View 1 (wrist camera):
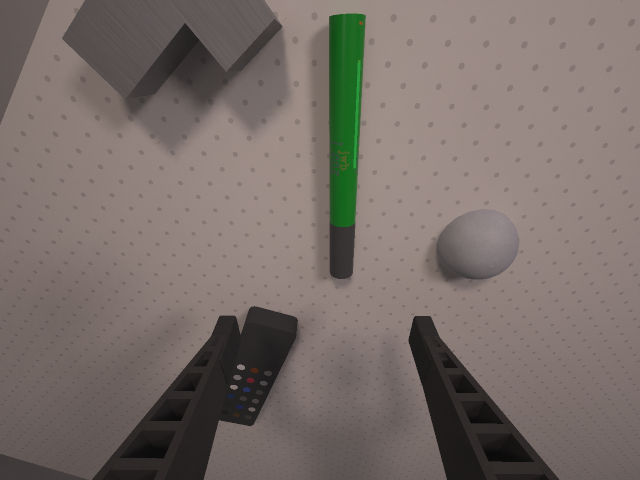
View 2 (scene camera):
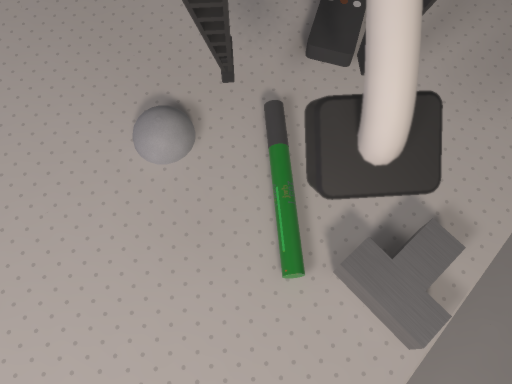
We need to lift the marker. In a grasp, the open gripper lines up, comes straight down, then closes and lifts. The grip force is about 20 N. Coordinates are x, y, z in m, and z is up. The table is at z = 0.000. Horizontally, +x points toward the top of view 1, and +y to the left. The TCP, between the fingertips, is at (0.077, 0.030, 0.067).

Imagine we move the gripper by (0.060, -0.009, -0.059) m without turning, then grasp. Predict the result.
It's held firmly, and lifts cleanly.
